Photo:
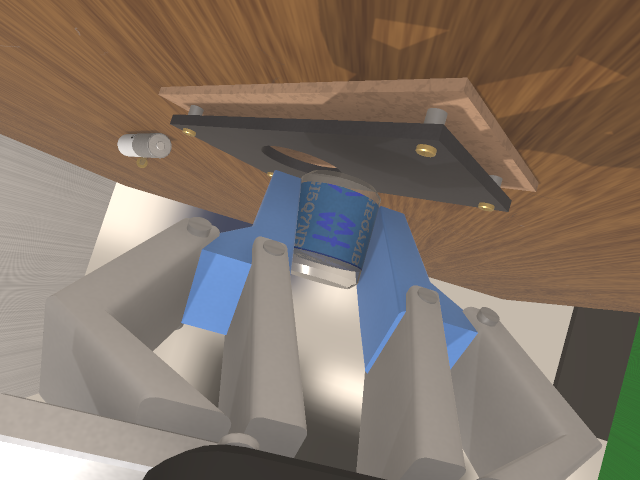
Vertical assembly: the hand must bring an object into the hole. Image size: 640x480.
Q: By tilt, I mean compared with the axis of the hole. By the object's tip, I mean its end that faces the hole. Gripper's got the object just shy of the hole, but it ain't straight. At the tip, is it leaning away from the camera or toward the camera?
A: Away
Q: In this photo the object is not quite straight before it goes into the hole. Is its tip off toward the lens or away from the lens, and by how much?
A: Away from the lens, 5°
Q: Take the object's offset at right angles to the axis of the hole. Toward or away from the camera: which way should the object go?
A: Away from the camera
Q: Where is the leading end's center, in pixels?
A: (342, 183)
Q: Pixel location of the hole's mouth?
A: (301, 162)
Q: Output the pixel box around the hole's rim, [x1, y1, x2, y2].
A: [261, 145, 342, 177]
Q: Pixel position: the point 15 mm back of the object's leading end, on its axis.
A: (328, 232)
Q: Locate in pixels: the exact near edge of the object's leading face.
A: (347, 174)
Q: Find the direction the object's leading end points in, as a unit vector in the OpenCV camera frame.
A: [0.28, -0.95, 0.15]
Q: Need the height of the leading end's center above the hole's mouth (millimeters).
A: 10 mm
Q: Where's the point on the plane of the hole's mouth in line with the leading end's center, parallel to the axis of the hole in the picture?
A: (352, 150)
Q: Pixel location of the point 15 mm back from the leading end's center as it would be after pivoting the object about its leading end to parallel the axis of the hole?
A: (327, 232)
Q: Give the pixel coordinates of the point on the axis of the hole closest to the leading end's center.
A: (293, 188)
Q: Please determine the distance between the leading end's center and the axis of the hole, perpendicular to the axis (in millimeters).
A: 40 mm
